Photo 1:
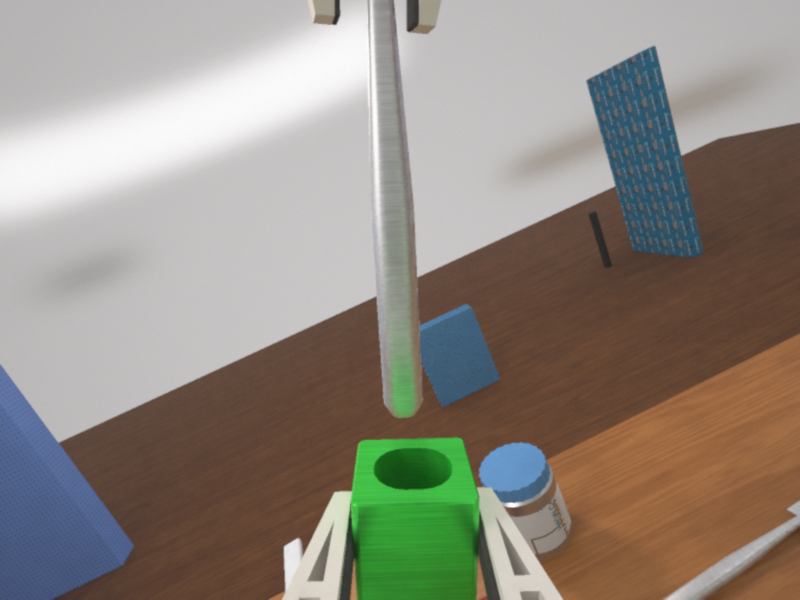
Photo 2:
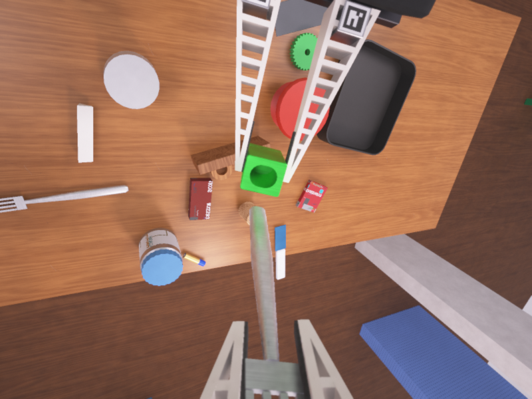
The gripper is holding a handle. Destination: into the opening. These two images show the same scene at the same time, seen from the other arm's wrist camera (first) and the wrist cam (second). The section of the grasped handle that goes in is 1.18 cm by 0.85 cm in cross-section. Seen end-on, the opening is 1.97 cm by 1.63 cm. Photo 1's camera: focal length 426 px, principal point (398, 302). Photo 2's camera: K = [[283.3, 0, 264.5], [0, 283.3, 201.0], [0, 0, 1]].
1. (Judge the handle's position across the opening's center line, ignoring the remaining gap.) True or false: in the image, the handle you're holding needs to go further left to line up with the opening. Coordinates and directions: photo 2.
False
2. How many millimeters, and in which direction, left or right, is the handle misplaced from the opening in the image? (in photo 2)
6.2 mm, left
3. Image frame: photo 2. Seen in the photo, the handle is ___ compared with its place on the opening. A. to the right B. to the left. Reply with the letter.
B
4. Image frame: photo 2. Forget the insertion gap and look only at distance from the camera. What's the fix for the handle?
Move it toward the camera.
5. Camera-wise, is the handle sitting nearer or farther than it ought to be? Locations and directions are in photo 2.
farther
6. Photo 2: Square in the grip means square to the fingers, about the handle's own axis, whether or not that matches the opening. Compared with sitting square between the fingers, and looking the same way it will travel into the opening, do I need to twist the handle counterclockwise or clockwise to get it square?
counterclockwise
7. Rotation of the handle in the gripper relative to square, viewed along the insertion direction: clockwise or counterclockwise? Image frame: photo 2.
Clockwise
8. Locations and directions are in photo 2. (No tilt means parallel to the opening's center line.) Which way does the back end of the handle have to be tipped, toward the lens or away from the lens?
Toward the lens
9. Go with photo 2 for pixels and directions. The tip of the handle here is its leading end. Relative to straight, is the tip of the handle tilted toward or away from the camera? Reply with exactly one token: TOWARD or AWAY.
TOWARD
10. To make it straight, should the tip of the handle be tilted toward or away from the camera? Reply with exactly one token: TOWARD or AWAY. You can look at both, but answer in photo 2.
AWAY
